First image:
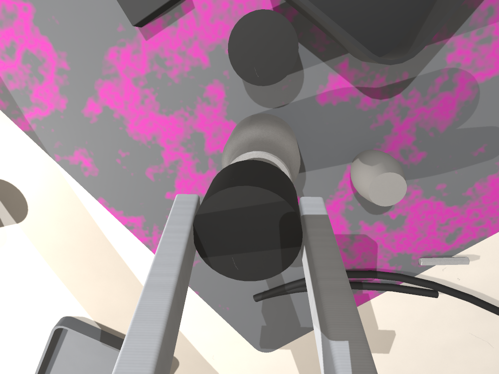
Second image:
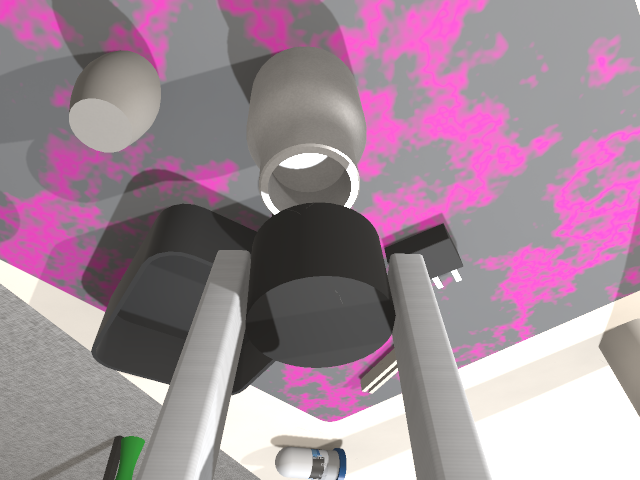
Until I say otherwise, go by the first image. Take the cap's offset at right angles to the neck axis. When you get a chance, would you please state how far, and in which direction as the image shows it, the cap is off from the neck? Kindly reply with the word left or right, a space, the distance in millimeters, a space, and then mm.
left 1.4 mm
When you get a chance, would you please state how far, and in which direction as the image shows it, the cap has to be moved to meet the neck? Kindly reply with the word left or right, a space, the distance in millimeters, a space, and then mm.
right 1.4 mm
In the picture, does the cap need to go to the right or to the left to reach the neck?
It needs to go to the right.
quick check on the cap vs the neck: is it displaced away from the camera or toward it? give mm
toward the camera, 2.9 mm
